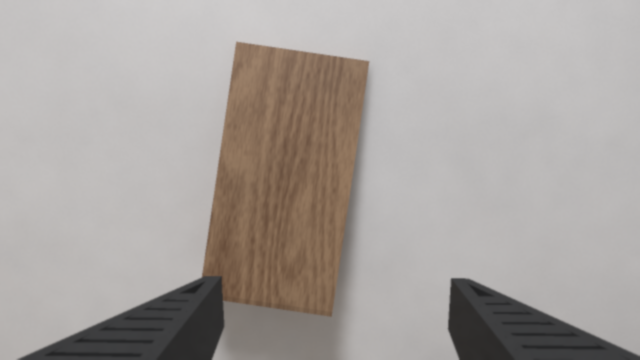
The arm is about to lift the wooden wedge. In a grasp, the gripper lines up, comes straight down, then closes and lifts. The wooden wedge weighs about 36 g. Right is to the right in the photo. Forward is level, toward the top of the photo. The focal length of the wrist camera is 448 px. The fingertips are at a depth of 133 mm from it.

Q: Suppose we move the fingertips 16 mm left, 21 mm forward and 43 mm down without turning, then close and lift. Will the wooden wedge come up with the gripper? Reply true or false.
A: true

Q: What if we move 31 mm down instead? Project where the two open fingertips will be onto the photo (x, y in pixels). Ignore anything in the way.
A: [243, 260] and [428, 262]

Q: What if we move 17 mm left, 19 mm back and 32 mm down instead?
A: [201, 306] and [378, 308]

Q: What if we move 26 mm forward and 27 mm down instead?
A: [238, 195] and [434, 195]

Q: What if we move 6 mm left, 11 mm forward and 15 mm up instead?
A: [185, 290] and [443, 292]

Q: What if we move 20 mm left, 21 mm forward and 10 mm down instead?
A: [164, 222] and [379, 223]
